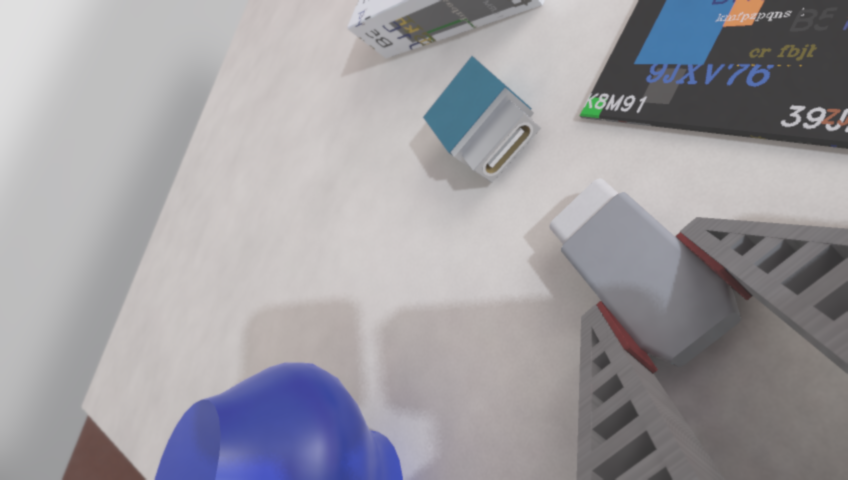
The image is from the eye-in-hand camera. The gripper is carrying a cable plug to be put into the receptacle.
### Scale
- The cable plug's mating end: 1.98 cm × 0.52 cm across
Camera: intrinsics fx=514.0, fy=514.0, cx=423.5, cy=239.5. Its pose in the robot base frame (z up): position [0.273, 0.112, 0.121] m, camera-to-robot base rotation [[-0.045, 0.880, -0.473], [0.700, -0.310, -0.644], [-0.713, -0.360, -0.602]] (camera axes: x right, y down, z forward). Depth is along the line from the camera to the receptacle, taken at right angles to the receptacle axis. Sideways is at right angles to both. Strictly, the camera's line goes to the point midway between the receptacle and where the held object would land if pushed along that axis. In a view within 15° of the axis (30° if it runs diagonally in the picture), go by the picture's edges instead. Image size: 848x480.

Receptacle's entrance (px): (507, 149)
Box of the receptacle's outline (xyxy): [485, 125, 530, 173]
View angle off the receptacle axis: 40°
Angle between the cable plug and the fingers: 25°
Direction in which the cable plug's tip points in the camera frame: [-0.31, -0.60, 0.73]
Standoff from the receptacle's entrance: 38.1 mm
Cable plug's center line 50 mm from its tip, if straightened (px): (703, 337)
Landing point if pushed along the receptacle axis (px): (516, 141)
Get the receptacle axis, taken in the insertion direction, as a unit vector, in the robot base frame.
[-0.86, -0.50, 0.00]
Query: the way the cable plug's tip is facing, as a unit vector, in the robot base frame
[-0.86, -0.50, 0.00]
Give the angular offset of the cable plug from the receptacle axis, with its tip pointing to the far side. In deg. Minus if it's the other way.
0
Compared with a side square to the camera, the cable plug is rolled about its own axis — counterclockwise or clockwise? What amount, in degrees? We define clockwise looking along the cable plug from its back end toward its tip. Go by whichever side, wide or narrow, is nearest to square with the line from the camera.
Counterclockwise, 3°
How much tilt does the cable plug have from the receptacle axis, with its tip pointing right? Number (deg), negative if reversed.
0
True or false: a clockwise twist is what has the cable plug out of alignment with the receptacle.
True
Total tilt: 0°
